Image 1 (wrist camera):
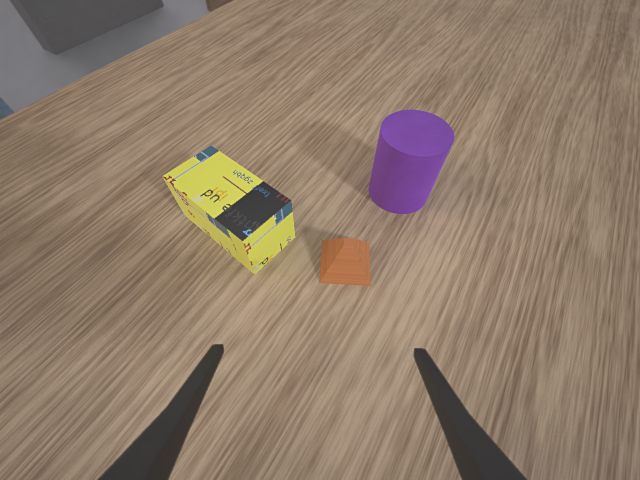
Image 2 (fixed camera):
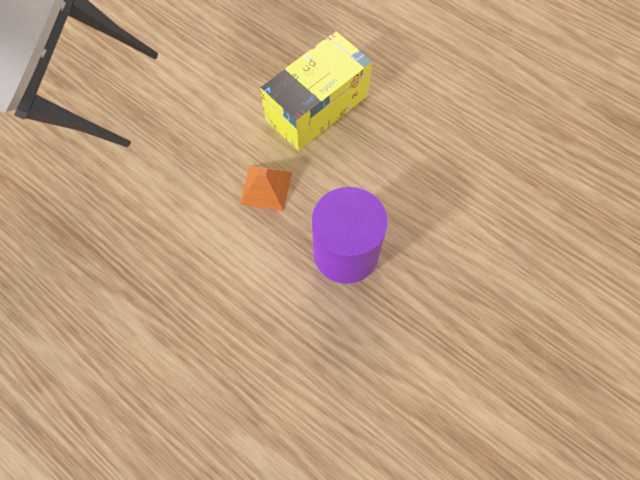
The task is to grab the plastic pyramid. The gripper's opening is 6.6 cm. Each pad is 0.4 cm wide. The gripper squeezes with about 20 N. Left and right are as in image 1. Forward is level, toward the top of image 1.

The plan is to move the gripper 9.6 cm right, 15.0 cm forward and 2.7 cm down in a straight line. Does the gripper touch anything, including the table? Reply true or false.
true
